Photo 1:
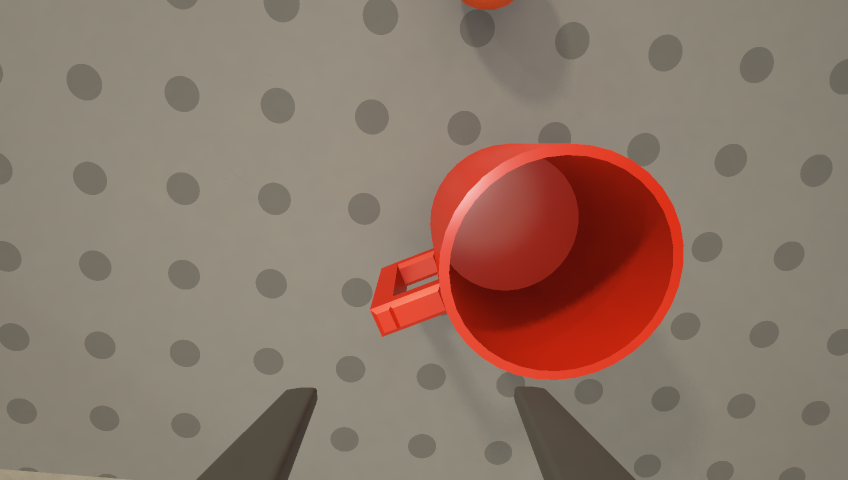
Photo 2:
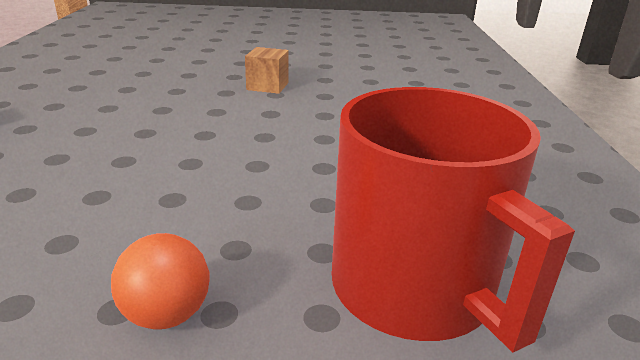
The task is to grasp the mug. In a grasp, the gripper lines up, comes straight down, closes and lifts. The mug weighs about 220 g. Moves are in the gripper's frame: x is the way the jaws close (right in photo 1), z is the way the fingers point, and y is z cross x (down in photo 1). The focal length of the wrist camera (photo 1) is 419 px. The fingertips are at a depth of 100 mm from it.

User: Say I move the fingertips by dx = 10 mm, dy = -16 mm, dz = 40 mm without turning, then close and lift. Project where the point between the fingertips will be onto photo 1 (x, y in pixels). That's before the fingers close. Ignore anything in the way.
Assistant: (445, 278)

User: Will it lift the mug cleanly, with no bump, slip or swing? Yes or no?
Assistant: No

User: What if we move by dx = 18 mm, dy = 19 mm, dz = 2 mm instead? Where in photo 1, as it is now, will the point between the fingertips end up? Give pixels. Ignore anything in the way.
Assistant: (485, 456)

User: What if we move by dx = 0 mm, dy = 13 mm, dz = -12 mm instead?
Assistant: (416, 479)

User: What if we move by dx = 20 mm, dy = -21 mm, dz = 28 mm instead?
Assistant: (483, 273)

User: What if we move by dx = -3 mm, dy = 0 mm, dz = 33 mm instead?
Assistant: (408, 333)
